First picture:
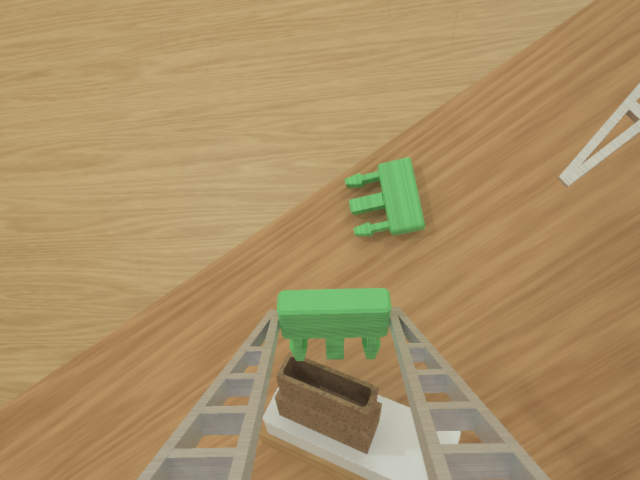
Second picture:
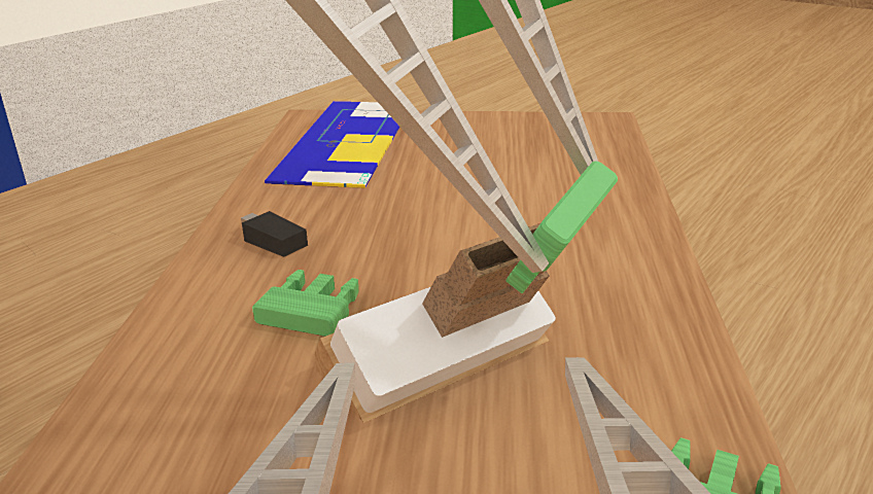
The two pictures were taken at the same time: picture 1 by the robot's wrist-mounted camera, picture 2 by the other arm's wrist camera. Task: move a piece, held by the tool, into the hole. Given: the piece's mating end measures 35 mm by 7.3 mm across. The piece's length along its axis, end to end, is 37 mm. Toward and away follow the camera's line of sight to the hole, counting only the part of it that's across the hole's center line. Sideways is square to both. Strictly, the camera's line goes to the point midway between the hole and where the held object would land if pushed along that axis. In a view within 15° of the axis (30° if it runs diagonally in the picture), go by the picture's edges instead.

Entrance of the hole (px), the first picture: (326, 381)
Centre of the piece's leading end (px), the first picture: (335, 351)
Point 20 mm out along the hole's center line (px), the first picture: (325, 357)
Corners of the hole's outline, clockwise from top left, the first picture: (290, 355), (373, 389), (365, 408), (281, 373)
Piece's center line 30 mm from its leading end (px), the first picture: (333, 310)
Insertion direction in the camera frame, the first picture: [0.04, 0.65, 0.76]
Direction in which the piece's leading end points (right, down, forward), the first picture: [0.04, 0.67, 0.74]
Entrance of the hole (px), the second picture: (513, 247)
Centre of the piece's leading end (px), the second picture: (536, 259)
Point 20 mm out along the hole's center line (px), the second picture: (534, 215)
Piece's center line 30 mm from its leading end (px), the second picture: (573, 210)
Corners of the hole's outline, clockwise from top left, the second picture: (466, 252), (545, 225), (557, 243), (478, 271)
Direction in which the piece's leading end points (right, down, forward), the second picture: [-0.30, 0.53, 0.79]
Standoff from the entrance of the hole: 7 mm
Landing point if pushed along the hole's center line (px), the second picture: (528, 269)
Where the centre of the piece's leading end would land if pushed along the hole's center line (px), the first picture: (335, 359)
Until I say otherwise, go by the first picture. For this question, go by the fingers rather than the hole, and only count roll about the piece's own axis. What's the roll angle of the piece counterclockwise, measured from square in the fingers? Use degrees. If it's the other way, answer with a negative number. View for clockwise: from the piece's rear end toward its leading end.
0
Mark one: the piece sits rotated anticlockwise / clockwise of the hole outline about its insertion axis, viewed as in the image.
anticlockwise
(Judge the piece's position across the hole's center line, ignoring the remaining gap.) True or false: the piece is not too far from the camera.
False
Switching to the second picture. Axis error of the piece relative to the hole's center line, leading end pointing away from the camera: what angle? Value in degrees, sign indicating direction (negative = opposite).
0
